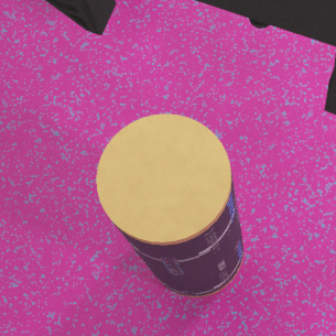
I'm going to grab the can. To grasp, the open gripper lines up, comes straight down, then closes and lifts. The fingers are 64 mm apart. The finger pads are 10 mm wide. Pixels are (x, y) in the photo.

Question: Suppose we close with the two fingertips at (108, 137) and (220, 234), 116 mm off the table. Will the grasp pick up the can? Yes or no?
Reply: Yes
